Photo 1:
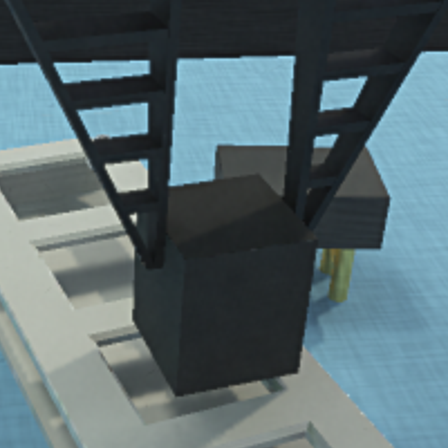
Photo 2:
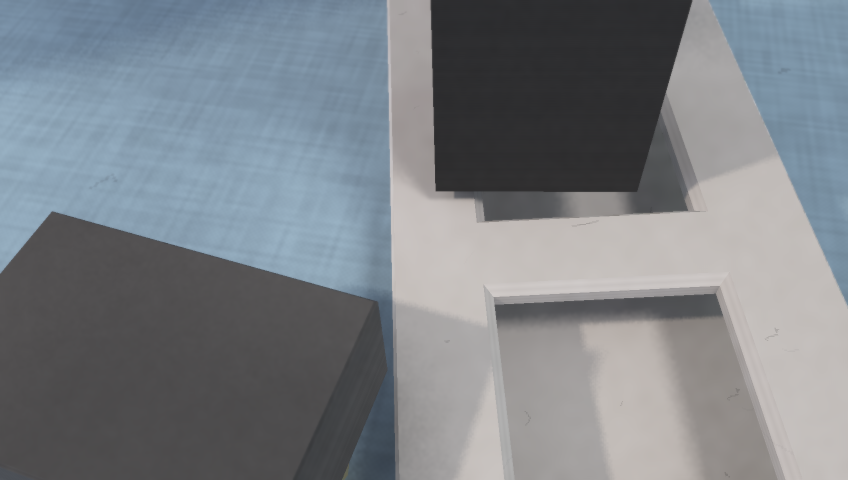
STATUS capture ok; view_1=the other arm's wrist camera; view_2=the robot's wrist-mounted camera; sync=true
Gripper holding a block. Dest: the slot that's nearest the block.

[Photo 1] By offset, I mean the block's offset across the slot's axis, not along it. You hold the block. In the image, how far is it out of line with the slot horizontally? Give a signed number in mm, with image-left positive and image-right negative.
-5.6 mm
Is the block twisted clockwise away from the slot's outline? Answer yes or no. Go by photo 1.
Yes
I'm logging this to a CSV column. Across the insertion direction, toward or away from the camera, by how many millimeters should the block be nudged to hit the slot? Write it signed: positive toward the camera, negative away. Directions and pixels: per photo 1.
2.6
